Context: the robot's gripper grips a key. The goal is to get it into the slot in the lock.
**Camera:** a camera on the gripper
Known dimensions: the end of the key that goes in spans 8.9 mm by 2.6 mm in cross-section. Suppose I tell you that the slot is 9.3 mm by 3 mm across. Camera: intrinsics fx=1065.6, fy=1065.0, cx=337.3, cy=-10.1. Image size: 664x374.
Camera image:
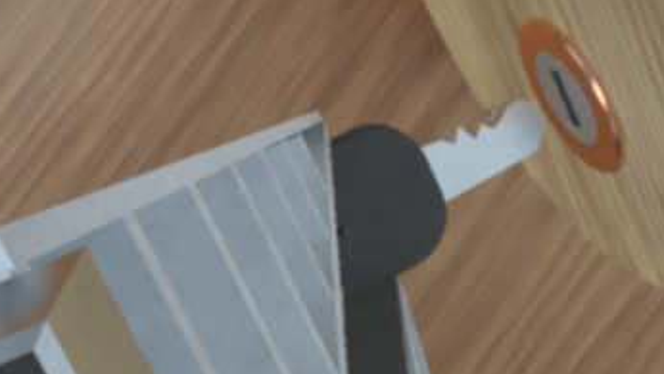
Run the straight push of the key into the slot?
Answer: Yes. It's lined up and straight, so guide it straight in.

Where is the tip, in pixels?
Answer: x=539, y=111

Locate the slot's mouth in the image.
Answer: x=565, y=98

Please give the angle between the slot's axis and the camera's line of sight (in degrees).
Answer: 71°

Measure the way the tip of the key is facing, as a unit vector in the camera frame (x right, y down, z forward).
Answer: [0.88, -0.44, 0.20]

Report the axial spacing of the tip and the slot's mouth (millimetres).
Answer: 4 mm

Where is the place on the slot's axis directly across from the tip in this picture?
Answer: x=539, y=112

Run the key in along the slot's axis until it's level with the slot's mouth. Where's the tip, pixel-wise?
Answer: x=564, y=97
